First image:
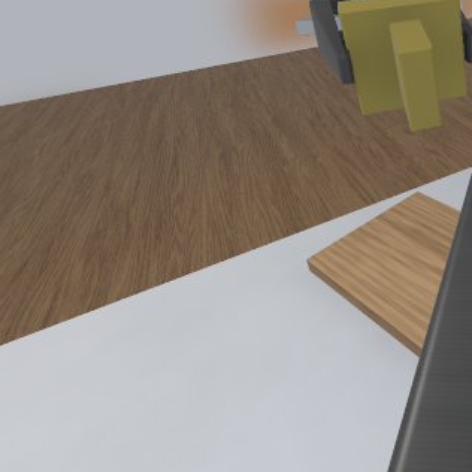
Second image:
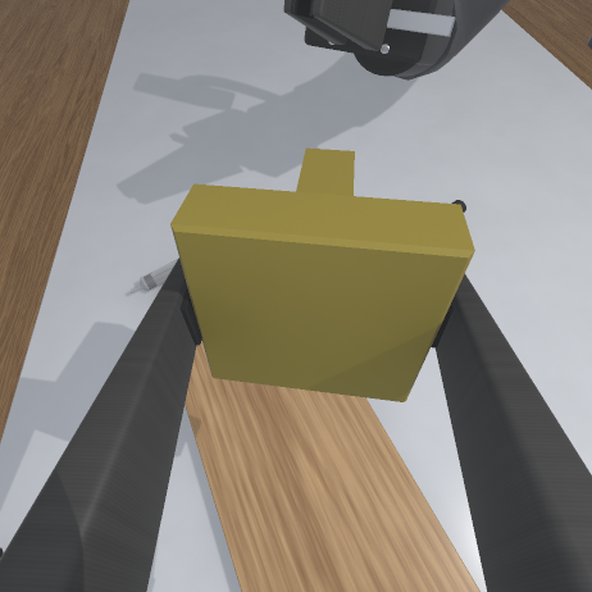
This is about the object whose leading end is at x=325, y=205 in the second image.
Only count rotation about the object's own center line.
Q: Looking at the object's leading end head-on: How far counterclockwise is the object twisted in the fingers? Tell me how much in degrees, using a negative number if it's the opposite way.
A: +3

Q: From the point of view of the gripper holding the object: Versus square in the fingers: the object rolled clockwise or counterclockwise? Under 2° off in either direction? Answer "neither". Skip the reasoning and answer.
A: clockwise

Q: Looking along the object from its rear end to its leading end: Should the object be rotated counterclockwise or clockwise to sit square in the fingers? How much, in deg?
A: counterclockwise, 3°

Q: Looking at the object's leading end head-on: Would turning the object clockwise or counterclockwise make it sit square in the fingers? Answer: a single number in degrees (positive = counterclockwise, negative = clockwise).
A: -3
